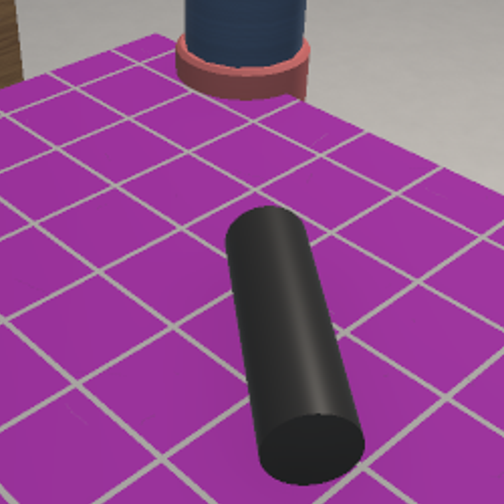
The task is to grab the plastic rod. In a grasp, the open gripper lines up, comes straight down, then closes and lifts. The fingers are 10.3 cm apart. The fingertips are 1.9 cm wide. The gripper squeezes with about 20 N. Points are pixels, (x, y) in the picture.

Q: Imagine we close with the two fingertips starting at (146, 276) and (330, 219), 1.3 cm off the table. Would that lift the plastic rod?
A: No
